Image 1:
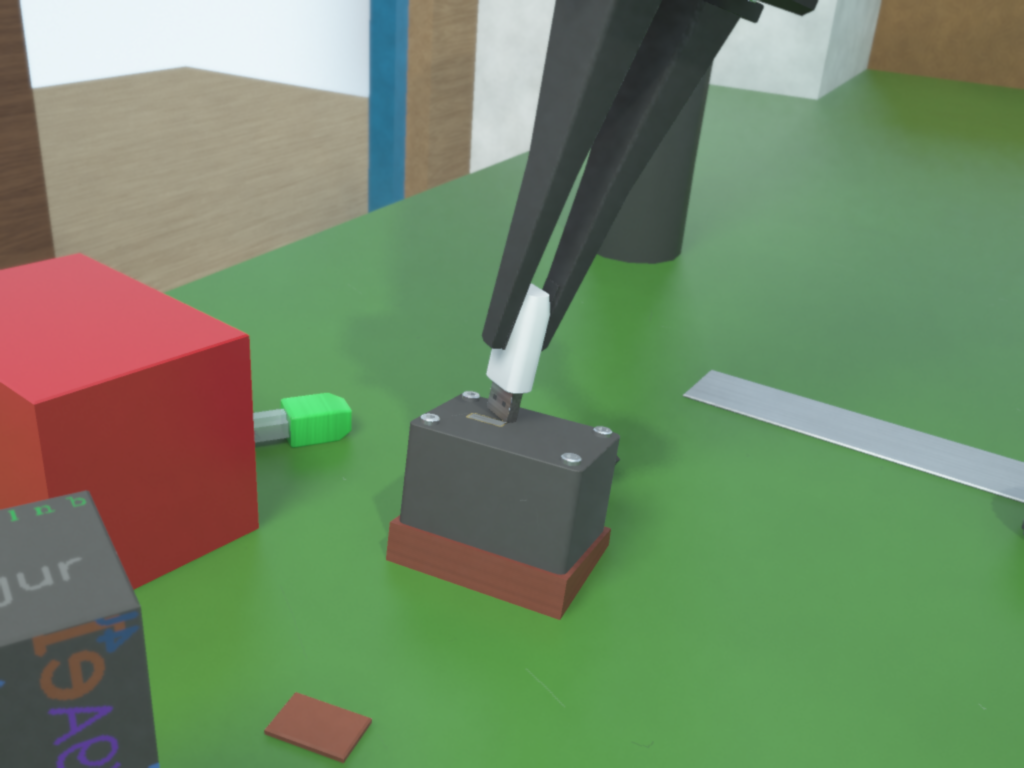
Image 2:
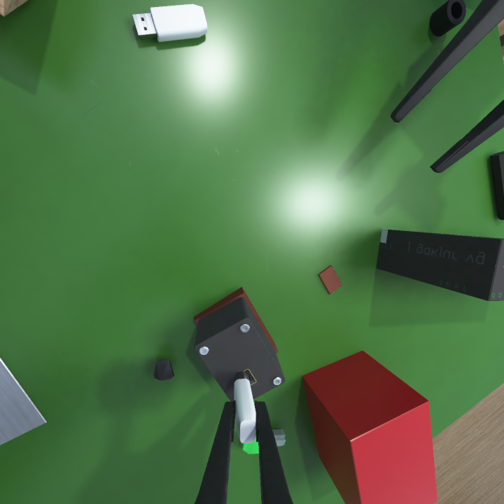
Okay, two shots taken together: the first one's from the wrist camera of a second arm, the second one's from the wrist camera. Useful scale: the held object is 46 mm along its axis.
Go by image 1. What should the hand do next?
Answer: Tilt the held object's back end 5° to the left and 6° further from the camera, pivoting on its tip. Roll it 29° anticlockwise, as seen from its back end. Shift the held object 5 mm to the left and 4 mm nearer to the camera. Then guide it straight in.
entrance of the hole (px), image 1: (486, 419)
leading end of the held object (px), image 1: (501, 414)
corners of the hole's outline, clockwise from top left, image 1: (467, 417), (473, 413), (505, 422), (500, 426)
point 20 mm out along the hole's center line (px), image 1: (494, 363)
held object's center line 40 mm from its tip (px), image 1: (526, 306)
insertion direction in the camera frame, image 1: [-0.13, 0.95, 0.30]
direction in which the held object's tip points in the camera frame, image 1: [-0.21, 0.90, 0.39]
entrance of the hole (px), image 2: (249, 377)
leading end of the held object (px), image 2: (240, 379)
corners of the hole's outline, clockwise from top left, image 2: (242, 372), (248, 369), (255, 381), (250, 384)
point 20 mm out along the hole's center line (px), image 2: (252, 399)
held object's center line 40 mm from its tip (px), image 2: (246, 423)
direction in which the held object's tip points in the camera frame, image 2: [-0.13, -0.10, 0.99]
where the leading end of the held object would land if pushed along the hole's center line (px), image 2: (240, 378)
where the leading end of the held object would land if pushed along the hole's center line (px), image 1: (500, 417)
